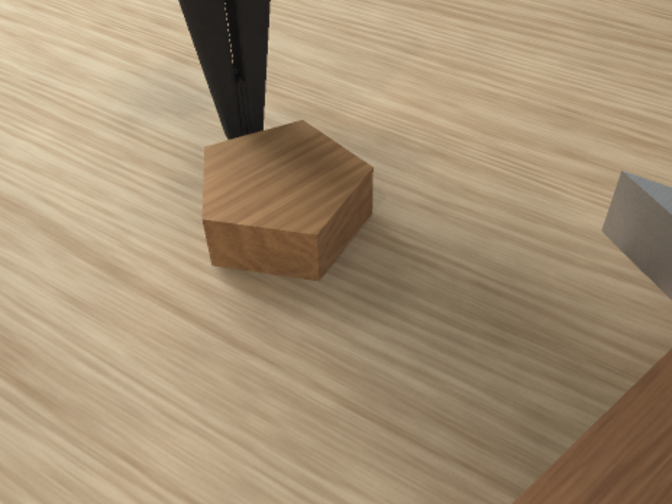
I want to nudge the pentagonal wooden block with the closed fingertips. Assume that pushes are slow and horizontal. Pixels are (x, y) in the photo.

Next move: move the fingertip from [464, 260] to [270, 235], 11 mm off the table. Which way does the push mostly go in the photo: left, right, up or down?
left

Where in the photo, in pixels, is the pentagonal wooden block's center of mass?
[282, 198]

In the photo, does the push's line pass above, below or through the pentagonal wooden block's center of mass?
Below it

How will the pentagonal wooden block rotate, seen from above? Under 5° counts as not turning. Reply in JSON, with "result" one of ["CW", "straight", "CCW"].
{"result": "CW"}
